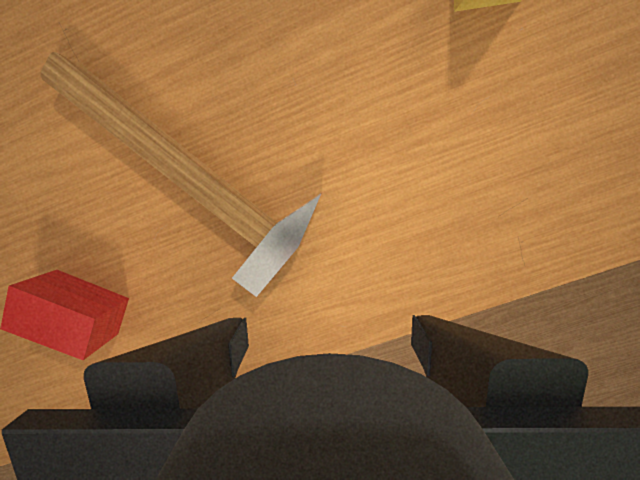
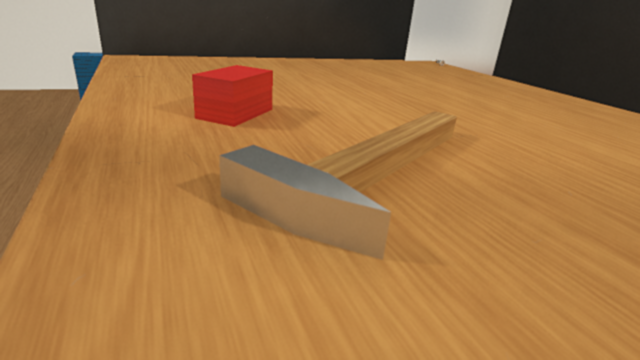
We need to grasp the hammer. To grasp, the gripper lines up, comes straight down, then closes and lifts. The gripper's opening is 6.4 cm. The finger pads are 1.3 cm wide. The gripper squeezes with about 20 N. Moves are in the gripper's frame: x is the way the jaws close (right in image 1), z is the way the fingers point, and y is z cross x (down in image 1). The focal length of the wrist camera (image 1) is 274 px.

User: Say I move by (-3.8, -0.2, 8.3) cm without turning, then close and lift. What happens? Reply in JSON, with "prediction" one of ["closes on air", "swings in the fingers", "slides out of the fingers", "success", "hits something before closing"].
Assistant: {"prediction": "success"}

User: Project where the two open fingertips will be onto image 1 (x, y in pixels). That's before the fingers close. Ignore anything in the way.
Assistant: (227, 263) and (319, 262)
